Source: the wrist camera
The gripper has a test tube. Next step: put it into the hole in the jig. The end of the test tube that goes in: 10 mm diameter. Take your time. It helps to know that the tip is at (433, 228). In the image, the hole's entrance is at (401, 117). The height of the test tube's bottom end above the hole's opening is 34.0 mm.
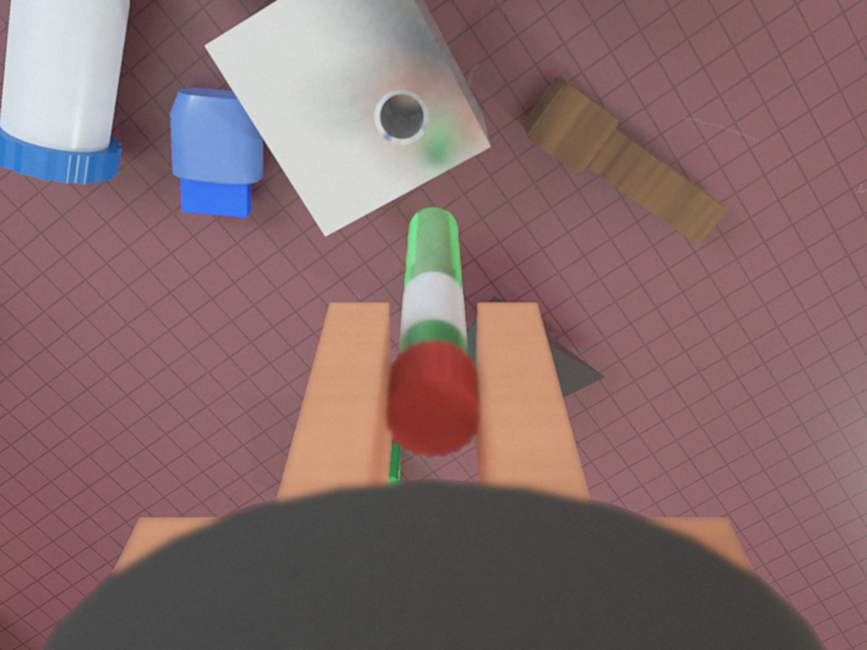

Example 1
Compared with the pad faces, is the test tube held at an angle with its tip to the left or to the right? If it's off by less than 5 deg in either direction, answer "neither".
neither

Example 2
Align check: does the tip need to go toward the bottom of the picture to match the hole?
No

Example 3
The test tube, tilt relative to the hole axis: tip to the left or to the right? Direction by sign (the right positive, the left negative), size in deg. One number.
-1

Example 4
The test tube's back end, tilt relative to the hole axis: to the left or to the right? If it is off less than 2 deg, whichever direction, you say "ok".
ok

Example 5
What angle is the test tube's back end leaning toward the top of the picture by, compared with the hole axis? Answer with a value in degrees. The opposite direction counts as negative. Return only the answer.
-2

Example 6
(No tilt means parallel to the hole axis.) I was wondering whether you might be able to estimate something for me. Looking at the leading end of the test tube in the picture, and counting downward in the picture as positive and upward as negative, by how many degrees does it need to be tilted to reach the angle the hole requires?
+2°

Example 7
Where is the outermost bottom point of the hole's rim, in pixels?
(401, 140)

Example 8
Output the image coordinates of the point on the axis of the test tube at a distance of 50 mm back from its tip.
(433, 340)

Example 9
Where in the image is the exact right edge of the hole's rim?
(423, 117)

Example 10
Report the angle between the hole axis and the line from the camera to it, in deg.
10 deg

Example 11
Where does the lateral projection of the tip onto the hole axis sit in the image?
(393, 148)

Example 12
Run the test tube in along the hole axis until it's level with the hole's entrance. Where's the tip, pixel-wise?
(435, 186)
